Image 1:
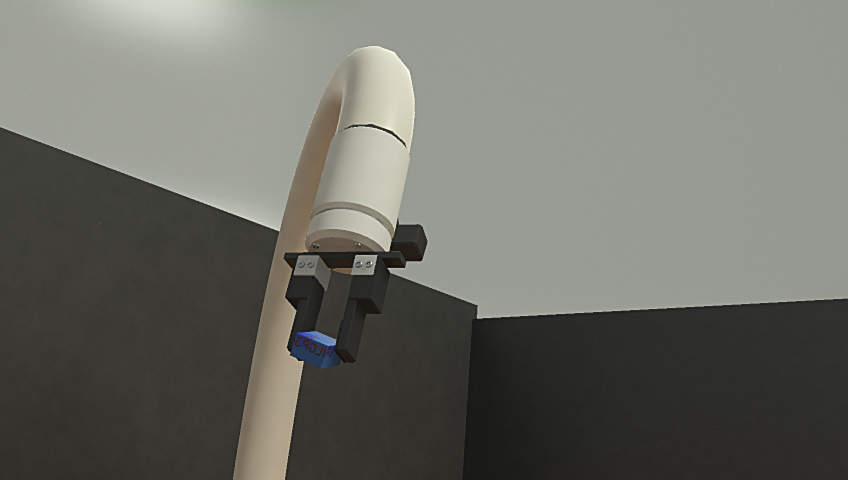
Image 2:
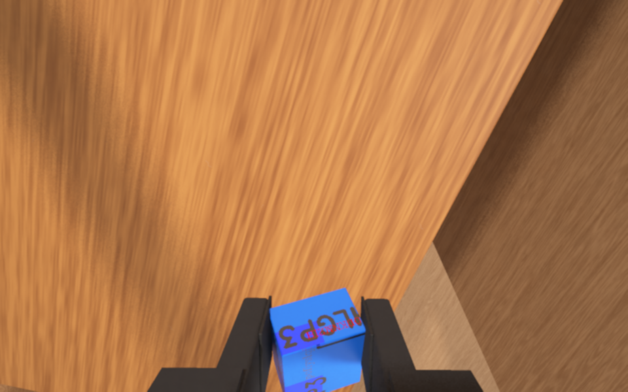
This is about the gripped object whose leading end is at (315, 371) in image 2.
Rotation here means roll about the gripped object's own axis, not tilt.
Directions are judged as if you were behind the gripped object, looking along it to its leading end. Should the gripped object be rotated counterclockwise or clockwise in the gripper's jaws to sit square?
clockwise

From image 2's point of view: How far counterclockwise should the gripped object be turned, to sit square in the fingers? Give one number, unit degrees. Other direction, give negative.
-19

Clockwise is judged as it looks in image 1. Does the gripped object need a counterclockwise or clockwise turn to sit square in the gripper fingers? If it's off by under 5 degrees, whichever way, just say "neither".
counterclockwise

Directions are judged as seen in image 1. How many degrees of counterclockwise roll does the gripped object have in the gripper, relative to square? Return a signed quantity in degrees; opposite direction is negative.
-19
